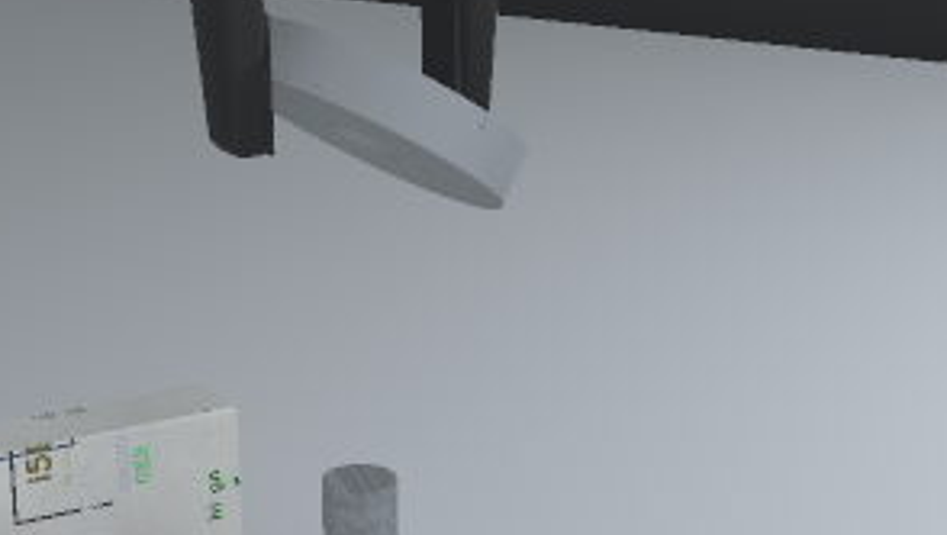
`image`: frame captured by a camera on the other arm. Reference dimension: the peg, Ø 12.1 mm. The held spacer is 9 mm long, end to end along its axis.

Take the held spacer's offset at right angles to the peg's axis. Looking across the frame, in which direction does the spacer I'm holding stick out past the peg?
To the right.
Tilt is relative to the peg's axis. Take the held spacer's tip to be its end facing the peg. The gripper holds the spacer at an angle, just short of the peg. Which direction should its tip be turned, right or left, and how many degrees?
Right, 27.8 degrees
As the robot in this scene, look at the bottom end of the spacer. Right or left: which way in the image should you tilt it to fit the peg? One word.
right
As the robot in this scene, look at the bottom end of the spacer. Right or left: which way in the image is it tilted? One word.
left
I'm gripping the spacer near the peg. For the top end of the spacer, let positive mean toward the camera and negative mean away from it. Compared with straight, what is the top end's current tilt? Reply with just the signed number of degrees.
-21.0
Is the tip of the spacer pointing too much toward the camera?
Yes
